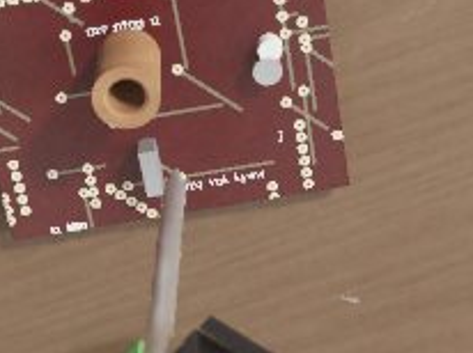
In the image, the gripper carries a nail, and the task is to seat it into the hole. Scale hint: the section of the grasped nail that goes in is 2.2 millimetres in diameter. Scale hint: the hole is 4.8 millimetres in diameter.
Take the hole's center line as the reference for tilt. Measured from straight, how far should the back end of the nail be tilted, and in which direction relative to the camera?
4°, toward the camera
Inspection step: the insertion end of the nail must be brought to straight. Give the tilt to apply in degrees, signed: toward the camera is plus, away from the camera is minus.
-4°
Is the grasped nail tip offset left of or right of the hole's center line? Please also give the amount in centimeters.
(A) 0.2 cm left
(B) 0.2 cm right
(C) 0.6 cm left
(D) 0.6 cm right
D
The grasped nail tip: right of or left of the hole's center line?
right
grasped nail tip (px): (176, 169)
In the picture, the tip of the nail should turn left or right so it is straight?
left
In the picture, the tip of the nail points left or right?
right
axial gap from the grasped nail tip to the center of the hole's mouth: 2.4 cm
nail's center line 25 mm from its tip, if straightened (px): (180, 319)
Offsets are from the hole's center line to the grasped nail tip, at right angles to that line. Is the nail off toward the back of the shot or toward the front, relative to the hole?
Toward the front
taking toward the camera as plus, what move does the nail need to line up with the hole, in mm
-3 mm
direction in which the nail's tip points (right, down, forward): [0.05, -0.41, 0.91]
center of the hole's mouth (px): (126, 98)
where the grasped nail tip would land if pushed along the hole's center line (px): (174, 75)
